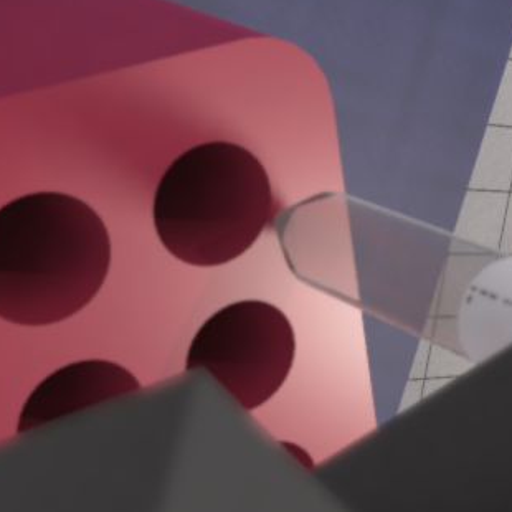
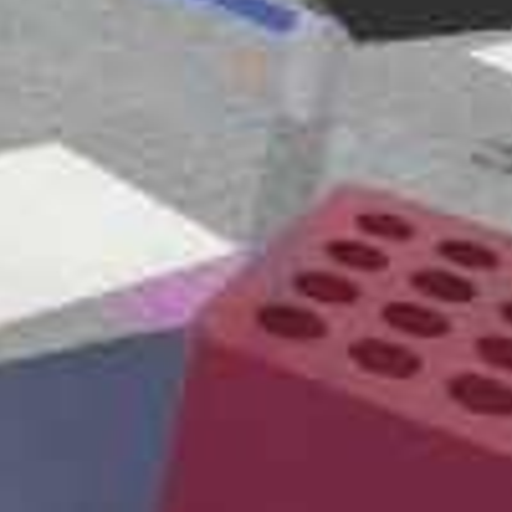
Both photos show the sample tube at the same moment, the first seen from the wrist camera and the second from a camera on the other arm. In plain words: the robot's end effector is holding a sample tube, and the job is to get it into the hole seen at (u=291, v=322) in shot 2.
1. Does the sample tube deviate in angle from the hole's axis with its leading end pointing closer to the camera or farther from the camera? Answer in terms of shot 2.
Farther

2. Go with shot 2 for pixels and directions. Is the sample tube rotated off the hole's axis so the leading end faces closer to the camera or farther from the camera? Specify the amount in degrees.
Farther, 5 degrees

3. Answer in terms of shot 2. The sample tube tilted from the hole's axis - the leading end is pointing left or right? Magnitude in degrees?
Left, 1 degree

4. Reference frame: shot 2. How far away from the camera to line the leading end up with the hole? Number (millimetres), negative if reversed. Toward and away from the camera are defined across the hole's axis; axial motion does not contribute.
-5.9

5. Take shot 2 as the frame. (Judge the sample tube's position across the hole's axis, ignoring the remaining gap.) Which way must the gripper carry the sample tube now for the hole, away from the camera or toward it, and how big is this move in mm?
Toward the camera, 5.9 mm.

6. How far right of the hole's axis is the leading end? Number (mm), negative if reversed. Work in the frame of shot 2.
-5.7

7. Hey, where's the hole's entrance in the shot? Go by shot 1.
[214, 204]

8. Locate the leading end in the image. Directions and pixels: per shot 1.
[284, 221]

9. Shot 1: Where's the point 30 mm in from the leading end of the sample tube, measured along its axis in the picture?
[450, 291]

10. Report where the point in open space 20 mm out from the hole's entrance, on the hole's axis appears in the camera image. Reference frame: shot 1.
[329, 262]

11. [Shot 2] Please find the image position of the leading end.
[262, 298]

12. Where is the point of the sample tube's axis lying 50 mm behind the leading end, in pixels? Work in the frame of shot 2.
[320, 46]

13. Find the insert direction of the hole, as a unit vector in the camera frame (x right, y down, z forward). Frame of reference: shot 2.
[-0.15, 0.93, 0.33]

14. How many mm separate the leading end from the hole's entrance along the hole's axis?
0.3 mm

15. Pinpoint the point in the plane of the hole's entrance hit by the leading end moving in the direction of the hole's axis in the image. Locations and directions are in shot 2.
[262, 300]

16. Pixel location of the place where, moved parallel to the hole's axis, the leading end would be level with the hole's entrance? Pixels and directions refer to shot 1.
[282, 220]
